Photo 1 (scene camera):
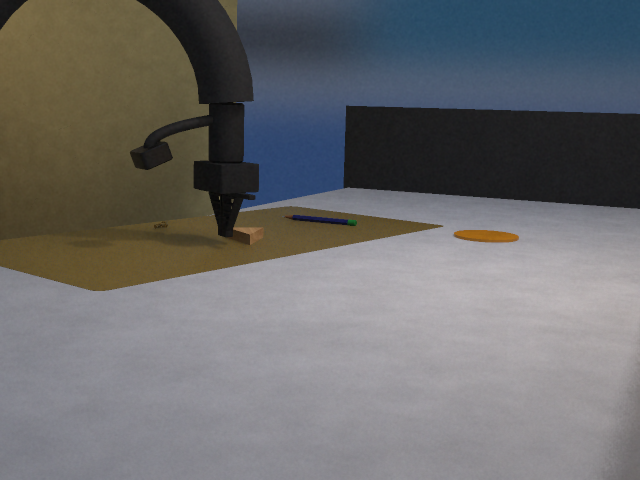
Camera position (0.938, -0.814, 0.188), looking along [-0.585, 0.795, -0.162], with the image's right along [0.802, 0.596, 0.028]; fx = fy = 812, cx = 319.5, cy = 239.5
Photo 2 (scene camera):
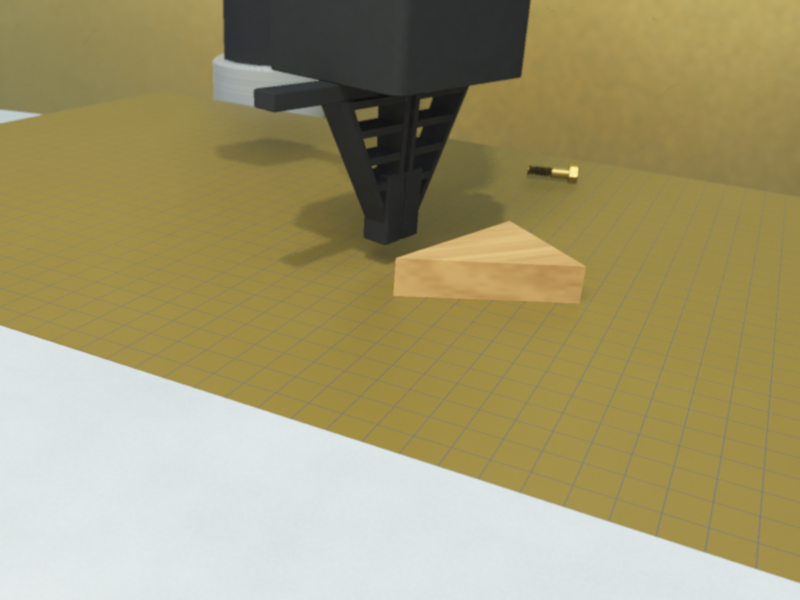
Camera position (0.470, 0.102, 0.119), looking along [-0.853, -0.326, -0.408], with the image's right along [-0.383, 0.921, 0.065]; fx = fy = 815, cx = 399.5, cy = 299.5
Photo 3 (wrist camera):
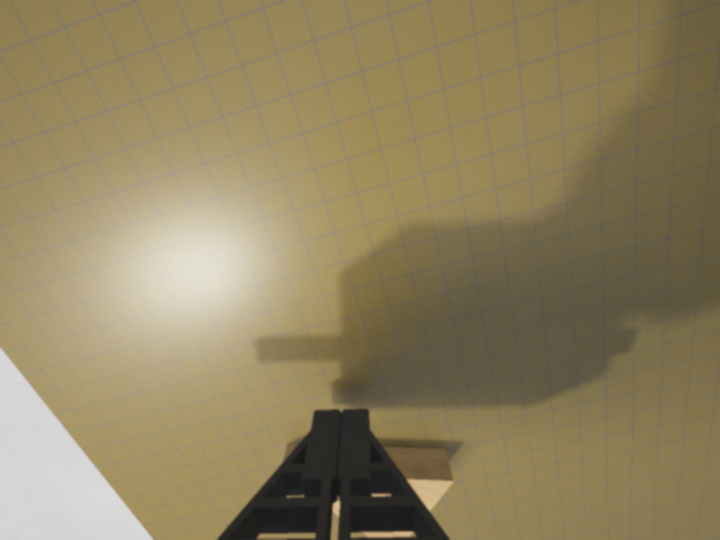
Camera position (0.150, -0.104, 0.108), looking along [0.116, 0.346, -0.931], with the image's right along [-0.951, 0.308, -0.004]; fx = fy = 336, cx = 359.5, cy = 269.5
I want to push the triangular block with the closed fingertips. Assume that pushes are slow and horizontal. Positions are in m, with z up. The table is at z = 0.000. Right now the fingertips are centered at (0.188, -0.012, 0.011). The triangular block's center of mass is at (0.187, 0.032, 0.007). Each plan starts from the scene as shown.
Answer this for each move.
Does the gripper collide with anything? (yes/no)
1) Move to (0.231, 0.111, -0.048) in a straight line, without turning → yes
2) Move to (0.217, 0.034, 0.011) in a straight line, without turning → yes
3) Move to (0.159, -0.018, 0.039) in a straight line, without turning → no
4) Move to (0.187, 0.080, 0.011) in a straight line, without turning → yes
